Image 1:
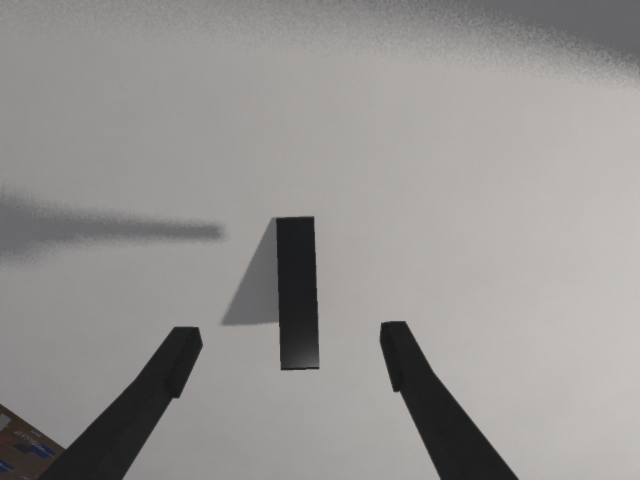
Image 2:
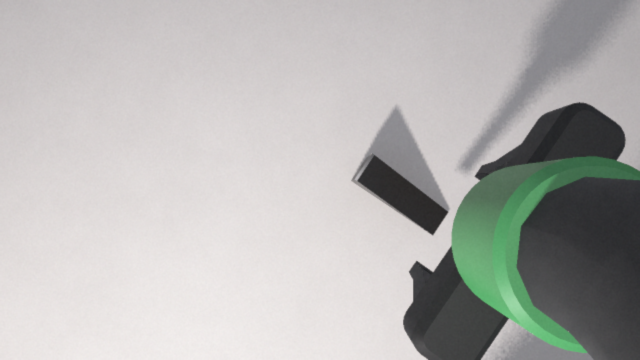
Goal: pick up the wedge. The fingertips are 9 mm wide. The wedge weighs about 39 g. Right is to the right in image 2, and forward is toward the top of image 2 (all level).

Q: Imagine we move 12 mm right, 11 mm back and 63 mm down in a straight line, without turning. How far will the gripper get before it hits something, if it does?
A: All the way
